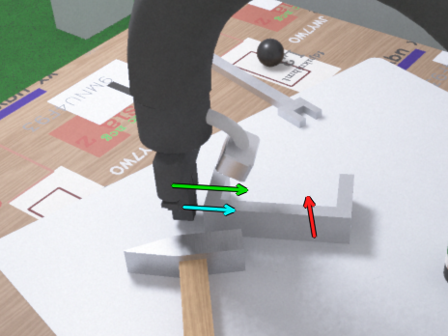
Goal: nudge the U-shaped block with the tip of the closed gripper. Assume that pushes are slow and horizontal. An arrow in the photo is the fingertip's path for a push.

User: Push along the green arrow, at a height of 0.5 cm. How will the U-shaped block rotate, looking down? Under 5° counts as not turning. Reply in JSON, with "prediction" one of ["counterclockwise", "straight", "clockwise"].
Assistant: {"prediction": "clockwise"}
